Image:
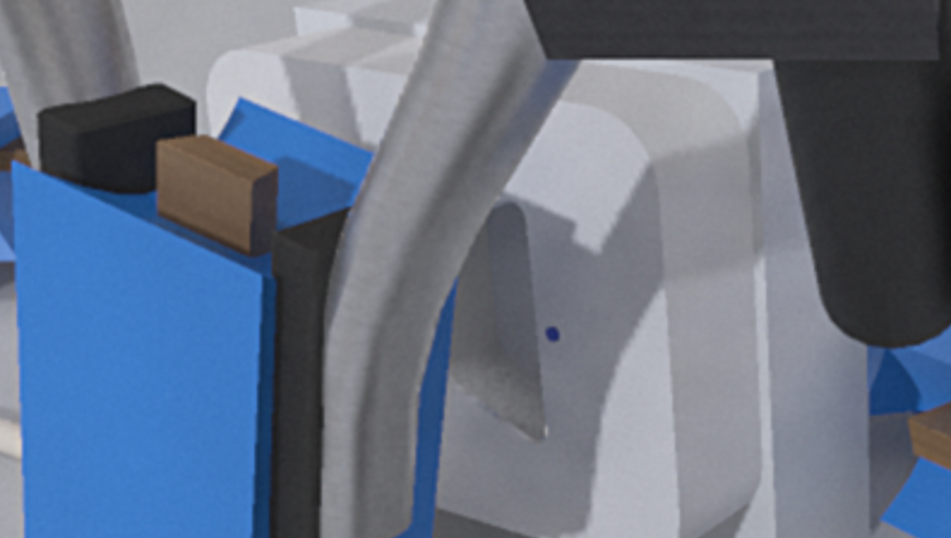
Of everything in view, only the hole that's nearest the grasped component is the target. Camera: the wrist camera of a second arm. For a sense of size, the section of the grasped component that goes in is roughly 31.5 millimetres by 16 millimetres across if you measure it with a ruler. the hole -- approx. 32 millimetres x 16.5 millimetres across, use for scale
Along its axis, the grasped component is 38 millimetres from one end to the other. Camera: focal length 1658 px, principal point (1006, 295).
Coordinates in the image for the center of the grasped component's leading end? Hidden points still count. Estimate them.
(398, 330)
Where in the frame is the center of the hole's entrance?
(484, 316)
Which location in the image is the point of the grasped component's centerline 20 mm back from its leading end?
(269, 393)
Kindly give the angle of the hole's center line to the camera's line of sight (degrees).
50
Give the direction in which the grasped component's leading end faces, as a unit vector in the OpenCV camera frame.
[0.38, -0.32, 0.86]
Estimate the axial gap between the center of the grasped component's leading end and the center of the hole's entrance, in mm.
13.8
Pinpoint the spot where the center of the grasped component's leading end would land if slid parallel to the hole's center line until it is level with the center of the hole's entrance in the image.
(482, 295)
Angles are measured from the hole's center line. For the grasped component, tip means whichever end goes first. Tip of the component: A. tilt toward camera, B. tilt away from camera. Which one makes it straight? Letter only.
A
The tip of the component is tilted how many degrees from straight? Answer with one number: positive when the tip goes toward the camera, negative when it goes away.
-5°
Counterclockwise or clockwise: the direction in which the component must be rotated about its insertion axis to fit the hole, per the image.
counterclockwise
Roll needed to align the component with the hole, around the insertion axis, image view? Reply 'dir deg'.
ccw 14
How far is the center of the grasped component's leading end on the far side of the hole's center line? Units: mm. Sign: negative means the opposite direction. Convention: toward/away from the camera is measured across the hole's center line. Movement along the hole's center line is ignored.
-1.3
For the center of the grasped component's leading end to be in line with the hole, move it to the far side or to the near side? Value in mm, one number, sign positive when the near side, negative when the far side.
-1.3
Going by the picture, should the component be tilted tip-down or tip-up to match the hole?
tip-down
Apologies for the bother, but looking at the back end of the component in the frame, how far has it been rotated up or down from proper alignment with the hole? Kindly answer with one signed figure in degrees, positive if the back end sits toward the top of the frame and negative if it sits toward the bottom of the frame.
-3°
